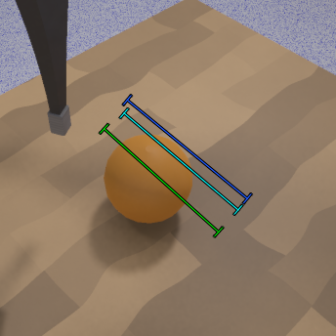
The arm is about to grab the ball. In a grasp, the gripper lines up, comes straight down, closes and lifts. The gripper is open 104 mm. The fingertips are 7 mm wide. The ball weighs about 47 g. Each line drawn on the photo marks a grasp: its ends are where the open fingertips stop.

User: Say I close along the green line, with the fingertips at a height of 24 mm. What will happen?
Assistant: It's held firmly, and lifts cleanly.
